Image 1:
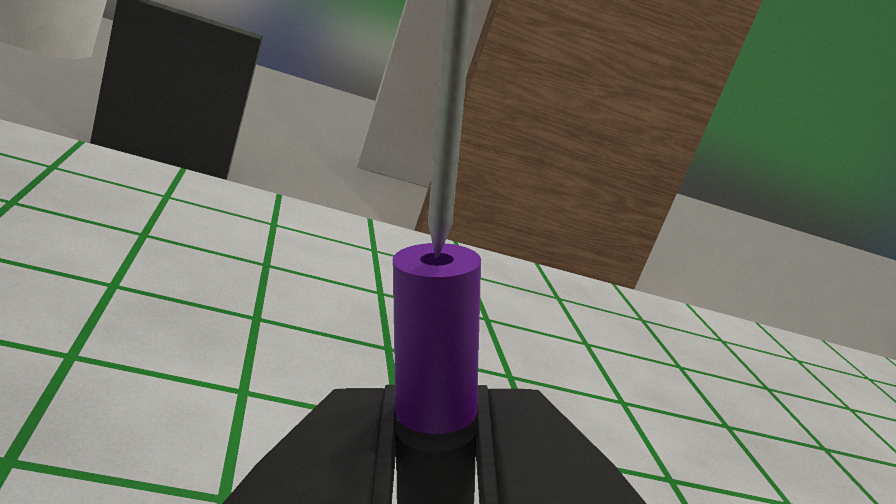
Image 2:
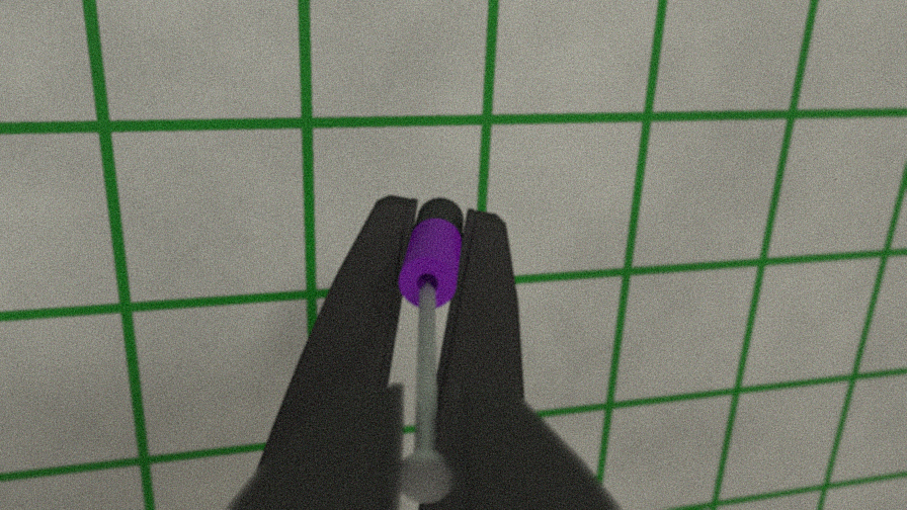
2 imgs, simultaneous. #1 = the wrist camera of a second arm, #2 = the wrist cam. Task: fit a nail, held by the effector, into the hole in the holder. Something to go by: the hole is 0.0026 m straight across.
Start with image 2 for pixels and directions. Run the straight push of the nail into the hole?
Not yet. Tilt the nail's rear end 4.4° to the left, pivoting on its leading end. Then guide it straight in.
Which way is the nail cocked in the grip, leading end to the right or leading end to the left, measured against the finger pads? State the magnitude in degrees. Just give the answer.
0.0°
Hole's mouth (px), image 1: (436, 259)
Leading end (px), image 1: (436, 257)
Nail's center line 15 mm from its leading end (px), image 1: (454, 55)
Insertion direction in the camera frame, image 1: [-0.01, 0.93, 0.38]
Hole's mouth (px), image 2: (427, 283)
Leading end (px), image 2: (427, 284)
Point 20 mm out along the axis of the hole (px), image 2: (409, 369)
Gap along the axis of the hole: 0.2 mm
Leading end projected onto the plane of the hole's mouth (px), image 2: (427, 283)
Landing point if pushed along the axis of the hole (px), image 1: (436, 259)
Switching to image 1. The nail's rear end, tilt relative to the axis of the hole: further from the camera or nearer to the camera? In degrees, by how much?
Further, 0.8°
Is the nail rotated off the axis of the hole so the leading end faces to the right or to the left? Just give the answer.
Left
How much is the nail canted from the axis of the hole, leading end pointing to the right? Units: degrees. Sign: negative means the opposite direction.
-4.4
